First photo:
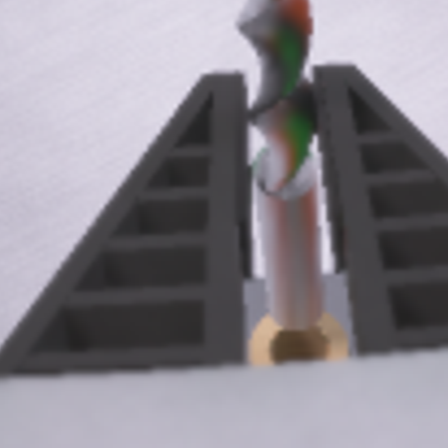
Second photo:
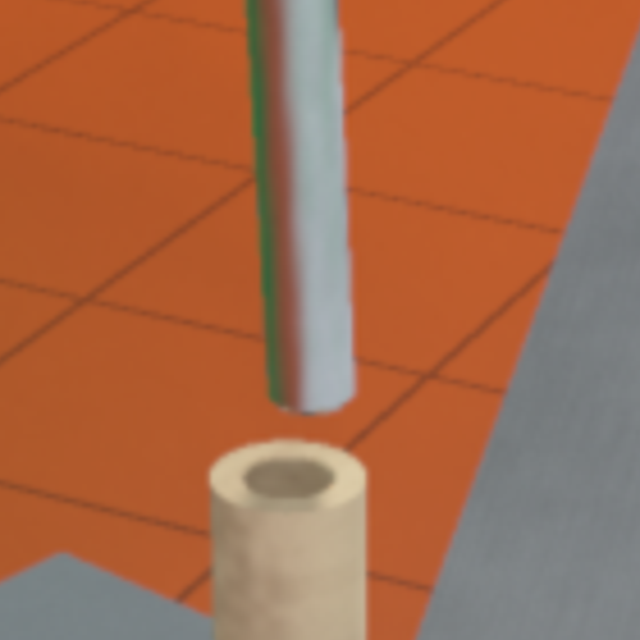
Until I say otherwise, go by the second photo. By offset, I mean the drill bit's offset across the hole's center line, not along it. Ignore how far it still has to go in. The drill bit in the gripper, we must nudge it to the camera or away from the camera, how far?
Away from the camera, 1.6 mm.

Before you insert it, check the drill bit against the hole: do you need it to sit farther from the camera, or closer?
Farther

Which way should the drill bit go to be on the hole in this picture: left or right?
left

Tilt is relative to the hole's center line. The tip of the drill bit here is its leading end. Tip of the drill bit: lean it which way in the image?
Left

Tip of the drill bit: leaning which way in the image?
Right

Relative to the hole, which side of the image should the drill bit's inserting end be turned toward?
Left
